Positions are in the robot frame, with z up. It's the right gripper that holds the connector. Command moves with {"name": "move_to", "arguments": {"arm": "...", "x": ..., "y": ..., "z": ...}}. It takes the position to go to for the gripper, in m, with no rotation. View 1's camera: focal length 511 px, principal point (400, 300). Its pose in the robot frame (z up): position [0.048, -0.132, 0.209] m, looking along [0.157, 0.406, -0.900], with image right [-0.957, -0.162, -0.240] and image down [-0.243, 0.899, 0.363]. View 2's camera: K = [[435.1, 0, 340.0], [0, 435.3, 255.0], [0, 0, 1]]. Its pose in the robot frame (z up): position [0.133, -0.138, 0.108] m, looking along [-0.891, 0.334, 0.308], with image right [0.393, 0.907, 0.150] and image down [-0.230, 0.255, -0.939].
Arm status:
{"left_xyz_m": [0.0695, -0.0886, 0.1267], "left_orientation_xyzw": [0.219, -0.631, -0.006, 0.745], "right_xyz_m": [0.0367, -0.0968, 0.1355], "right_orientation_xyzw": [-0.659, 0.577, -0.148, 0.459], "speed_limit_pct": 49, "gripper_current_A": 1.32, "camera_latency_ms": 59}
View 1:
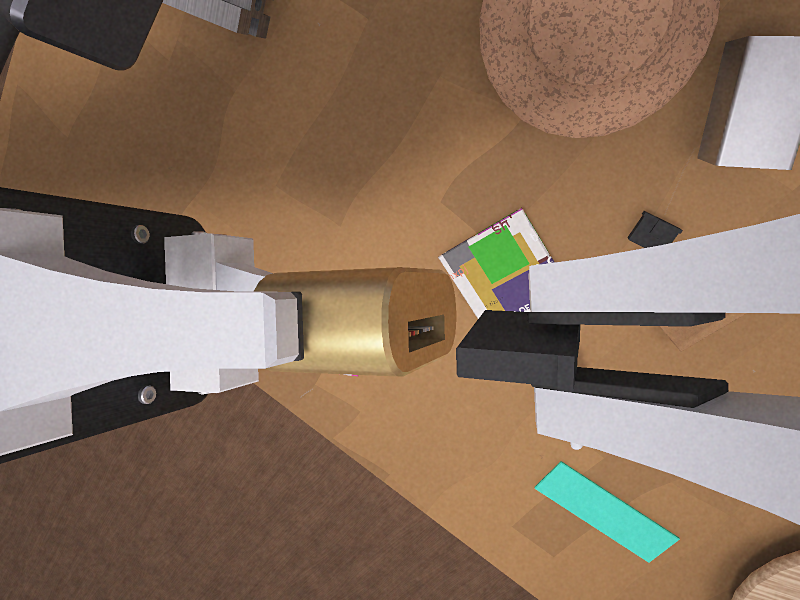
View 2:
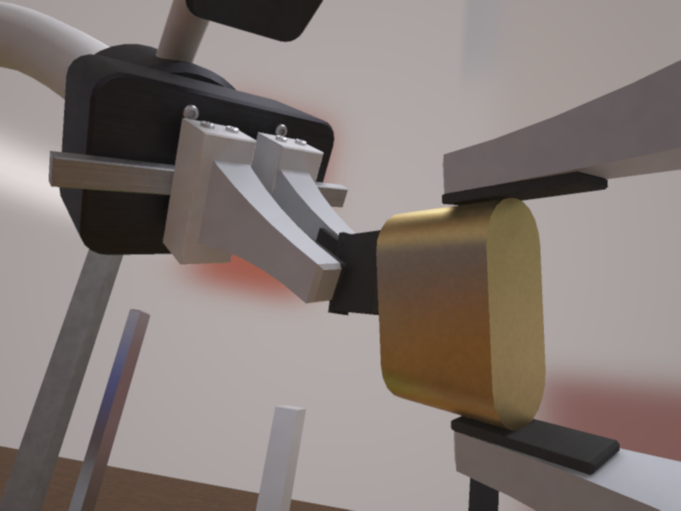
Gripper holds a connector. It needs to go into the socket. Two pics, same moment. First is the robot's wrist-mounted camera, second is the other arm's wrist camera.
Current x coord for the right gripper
0.0367 m
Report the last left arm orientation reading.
[0.219, -0.631, -0.006, 0.745]
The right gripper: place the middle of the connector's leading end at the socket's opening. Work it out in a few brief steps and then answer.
Now at [0.0367, -0.0968, 0.1355]
Move by [0.0076, 0.0040, -0.0069]
x: 0.0367 + 0.0076 = 0.0443
y: -0.0968 + 0.0040 = -0.0928
z: 0.1355 - 0.0069 = 0.1286
Answer: {"name": "move_to", "arguments": {"arm": "right", "x": 0.0443, "y": -0.0928, "z": 0.1286}}
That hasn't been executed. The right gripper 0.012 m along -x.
{"name": "move_to", "arguments": {"arm": "right", "x": 0.0247, "y": -0.0968, "z": 0.1355}}
